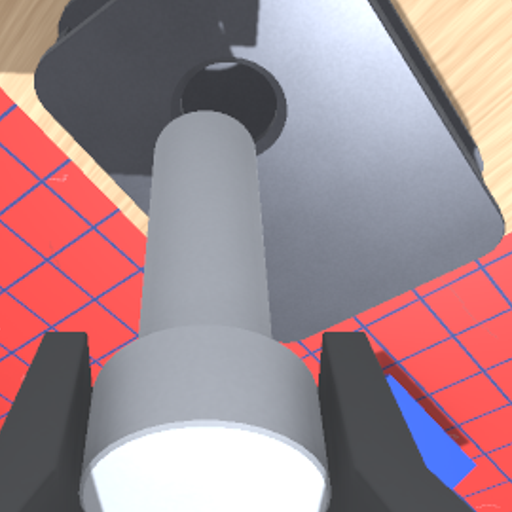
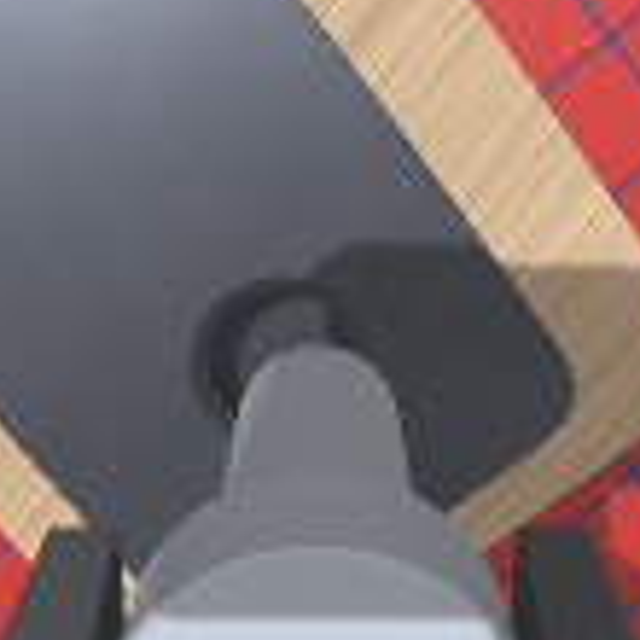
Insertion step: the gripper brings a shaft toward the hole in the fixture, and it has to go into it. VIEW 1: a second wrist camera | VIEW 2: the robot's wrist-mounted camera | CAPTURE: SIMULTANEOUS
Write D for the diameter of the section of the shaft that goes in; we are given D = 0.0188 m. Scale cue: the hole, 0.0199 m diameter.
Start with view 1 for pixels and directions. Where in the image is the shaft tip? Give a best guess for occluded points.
[205, 156]
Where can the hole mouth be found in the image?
[228, 112]
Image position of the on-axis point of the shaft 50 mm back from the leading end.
[205, 351]
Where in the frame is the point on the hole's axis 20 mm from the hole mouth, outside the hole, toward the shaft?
[224, 165]
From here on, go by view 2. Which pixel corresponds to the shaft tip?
[317, 423]
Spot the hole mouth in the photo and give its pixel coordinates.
[280, 366]
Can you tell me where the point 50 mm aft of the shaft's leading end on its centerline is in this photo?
[317, 600]
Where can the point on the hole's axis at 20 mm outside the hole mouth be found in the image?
[286, 410]
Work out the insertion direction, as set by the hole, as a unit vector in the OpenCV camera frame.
[-0.06, -0.34, 0.94]
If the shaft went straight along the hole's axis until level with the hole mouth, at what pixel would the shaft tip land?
[308, 378]
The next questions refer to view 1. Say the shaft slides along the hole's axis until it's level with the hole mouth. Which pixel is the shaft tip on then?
[211, 103]
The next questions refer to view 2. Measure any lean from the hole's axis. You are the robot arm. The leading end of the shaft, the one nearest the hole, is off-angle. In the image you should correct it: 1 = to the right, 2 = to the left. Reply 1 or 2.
2
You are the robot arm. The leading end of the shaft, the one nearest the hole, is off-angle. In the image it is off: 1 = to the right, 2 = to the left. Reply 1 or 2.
1
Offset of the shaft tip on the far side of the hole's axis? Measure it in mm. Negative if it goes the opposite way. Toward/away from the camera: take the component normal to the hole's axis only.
+2.2
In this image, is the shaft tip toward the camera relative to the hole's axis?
no
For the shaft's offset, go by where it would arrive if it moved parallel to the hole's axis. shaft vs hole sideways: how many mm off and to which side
3.3 mm, right
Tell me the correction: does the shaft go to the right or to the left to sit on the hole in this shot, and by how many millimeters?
To the left, 3.3 millimeters
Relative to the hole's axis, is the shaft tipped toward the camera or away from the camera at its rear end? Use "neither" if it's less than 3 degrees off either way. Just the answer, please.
neither
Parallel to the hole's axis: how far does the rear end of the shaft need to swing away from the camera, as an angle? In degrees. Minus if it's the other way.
+0.9
